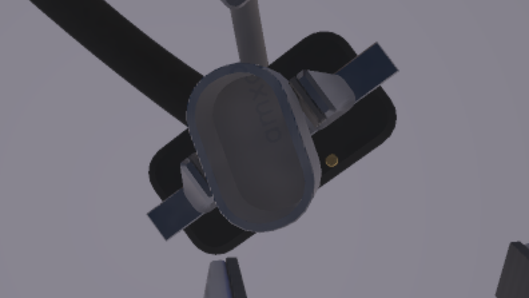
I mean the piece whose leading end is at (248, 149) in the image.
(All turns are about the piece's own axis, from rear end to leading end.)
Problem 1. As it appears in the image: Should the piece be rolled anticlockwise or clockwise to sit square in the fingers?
Anticlockwise
